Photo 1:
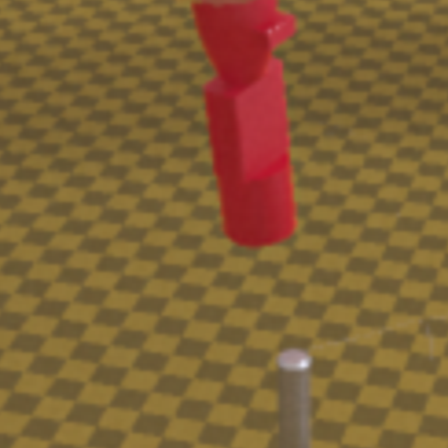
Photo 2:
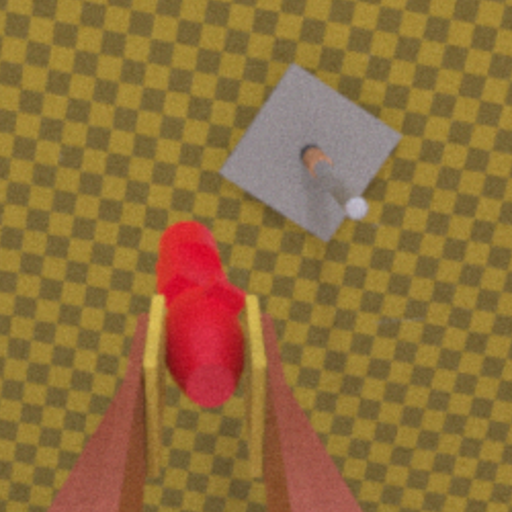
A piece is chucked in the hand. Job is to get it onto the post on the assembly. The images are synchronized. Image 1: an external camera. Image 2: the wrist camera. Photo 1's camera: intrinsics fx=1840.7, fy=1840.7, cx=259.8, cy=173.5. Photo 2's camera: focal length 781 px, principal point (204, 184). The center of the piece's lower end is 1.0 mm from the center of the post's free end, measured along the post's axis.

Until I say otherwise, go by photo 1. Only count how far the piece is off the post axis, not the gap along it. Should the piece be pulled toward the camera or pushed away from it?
pulled
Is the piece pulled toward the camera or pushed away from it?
pushed
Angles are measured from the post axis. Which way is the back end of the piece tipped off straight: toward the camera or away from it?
The back end is tipped toward the camera.
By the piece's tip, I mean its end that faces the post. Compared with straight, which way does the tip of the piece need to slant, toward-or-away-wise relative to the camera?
Toward the camera
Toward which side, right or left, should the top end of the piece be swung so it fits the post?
right
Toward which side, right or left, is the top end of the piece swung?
left
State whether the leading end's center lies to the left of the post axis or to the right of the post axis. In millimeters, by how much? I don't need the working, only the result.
left, 6.6 mm
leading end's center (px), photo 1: (259, 226)
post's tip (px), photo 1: (293, 356)
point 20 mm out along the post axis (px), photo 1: (293, 266)
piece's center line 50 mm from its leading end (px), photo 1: (236, 17)
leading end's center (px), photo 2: (187, 247)
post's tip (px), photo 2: (357, 209)
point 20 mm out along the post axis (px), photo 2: (373, 228)
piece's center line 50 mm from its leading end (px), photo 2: (201, 330)
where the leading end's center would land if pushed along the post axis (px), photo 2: (187, 246)
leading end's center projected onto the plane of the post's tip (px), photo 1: (259, 230)
